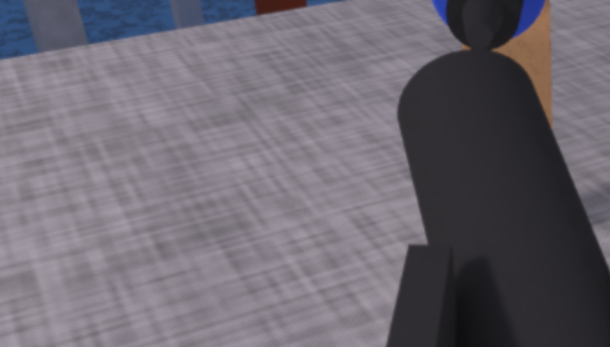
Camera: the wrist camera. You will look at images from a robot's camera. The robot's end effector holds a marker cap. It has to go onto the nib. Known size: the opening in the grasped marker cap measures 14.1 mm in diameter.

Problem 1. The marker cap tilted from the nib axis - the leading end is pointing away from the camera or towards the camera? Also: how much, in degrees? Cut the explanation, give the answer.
towards, 11°

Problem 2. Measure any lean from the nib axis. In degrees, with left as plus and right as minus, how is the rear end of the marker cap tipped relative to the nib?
-17°

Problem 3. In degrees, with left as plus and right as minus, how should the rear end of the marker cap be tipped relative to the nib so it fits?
+17°

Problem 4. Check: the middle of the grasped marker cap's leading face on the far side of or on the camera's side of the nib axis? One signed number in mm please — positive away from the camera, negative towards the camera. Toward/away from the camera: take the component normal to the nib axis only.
0
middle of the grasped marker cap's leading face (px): (467, 107)
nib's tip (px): (479, 36)
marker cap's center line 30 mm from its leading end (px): (523, 281)
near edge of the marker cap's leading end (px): (482, 47)
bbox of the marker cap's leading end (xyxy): [397, 47, 534, 162]
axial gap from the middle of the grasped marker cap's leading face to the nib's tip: 26 mm
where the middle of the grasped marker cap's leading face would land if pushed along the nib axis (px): (479, 38)
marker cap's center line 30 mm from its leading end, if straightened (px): (445, 227)
